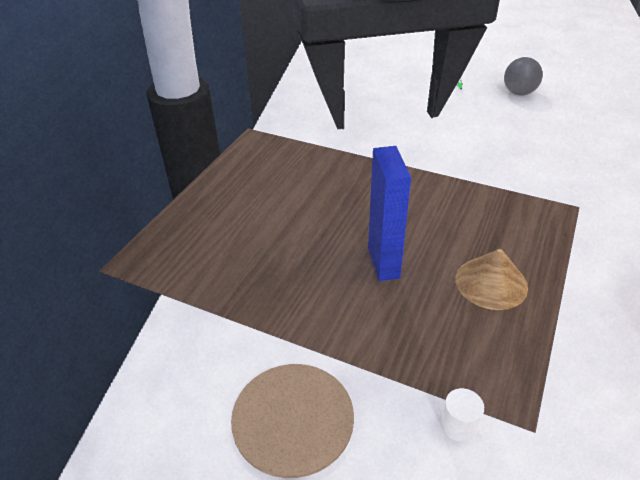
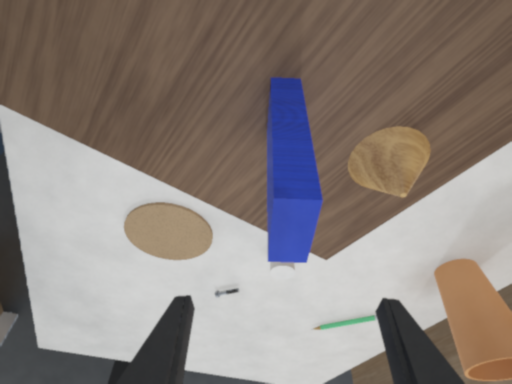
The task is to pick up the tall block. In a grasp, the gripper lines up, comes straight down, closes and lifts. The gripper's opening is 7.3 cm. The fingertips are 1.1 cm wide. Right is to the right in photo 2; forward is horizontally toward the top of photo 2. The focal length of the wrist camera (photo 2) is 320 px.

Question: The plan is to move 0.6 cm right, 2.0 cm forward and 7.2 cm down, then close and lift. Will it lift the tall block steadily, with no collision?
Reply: Yes.

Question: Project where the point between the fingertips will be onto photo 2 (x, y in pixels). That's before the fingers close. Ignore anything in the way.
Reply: [292, 151]
